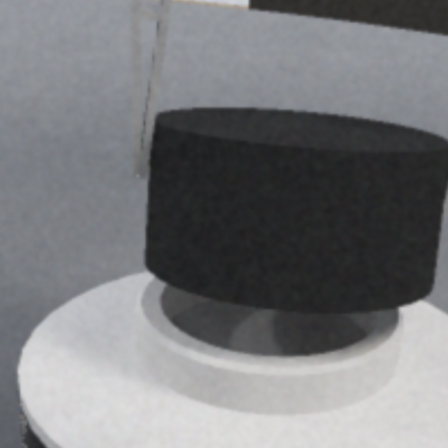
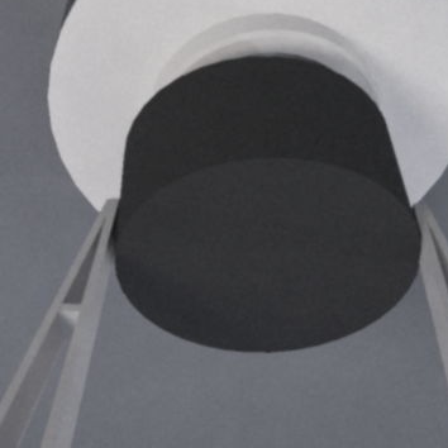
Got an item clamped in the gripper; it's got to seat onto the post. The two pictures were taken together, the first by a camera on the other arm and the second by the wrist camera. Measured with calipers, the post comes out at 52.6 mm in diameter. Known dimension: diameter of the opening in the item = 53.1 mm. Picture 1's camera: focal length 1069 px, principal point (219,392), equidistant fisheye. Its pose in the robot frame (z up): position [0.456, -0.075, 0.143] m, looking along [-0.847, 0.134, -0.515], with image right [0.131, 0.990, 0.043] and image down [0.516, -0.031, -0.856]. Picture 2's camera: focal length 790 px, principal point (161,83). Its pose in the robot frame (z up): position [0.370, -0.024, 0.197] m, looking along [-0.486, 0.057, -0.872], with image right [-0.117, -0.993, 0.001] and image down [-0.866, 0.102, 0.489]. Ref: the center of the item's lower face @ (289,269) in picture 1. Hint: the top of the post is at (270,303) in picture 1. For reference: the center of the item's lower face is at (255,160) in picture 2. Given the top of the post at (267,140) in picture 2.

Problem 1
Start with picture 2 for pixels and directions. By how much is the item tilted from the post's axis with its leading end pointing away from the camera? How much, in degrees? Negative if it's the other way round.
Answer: -9
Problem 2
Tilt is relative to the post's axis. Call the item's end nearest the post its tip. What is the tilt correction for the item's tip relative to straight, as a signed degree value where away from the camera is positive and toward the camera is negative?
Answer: +9°
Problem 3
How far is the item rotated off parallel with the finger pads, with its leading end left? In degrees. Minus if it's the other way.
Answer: 4
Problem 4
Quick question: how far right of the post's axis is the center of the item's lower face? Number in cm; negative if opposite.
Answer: -0.32
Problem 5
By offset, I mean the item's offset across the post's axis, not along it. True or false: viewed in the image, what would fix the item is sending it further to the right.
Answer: True
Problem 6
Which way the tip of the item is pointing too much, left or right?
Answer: It points too much to the right.
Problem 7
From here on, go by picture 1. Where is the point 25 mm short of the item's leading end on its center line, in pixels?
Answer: (300,141)
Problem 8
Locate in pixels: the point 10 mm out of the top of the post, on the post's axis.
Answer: (274,256)
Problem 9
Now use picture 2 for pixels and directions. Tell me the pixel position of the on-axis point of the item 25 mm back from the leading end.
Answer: (264,254)
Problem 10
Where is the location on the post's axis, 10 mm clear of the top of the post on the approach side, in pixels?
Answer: (272,166)
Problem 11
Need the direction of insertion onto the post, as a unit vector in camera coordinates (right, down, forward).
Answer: [0.00, -0.49, 0.87]
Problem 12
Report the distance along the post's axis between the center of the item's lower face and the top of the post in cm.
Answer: 0.70 cm
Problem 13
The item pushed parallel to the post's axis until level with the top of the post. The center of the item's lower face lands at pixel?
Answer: (252,142)
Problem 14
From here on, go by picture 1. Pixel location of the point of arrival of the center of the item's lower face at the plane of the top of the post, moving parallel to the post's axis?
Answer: (286,302)
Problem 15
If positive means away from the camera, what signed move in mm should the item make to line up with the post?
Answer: -0.9 mm
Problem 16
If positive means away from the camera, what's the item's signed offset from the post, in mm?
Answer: +0.9 mm
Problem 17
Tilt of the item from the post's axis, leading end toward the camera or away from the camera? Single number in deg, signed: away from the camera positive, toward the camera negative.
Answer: -10
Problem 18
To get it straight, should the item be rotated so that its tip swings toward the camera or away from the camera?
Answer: Away from the camera
